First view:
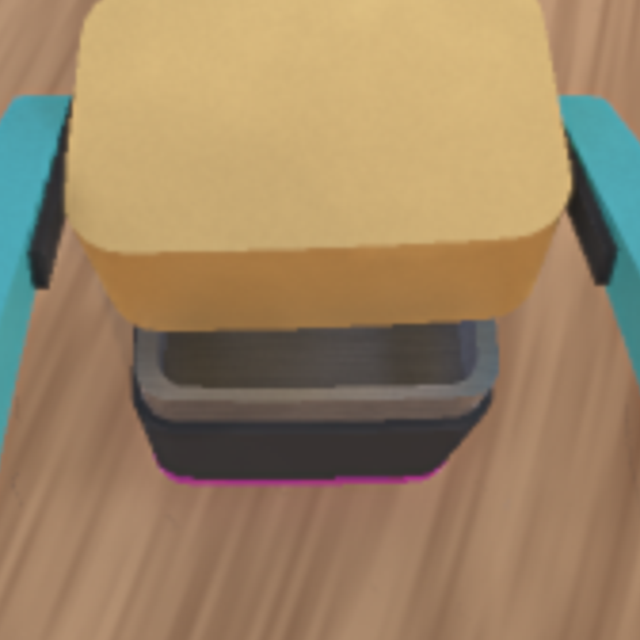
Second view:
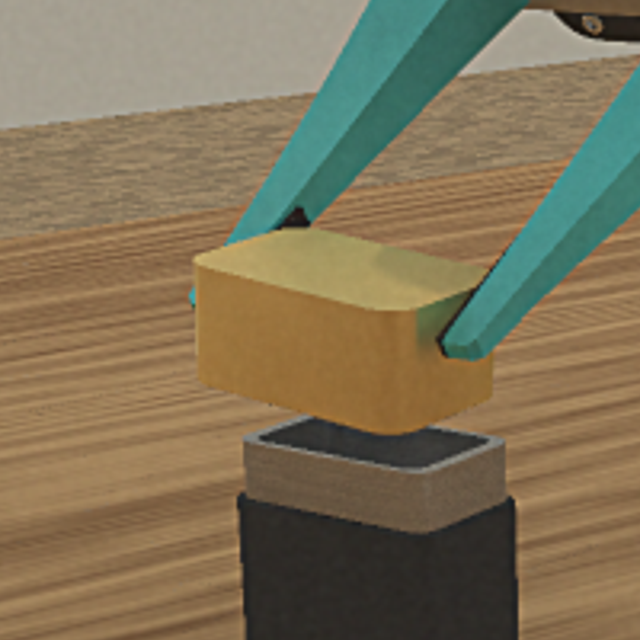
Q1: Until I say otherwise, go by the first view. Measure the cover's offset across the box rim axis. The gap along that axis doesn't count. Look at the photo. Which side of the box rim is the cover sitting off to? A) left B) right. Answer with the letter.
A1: A
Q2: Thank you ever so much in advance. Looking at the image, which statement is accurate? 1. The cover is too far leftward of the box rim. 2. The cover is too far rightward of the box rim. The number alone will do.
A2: 1
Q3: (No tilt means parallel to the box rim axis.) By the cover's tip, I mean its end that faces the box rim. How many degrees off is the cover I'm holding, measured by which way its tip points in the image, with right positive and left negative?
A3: 5°
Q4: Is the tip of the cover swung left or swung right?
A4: It's swung right.
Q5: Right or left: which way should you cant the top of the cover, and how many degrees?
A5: Right, 5 degrees
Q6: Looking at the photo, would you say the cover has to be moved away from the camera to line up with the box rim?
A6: No
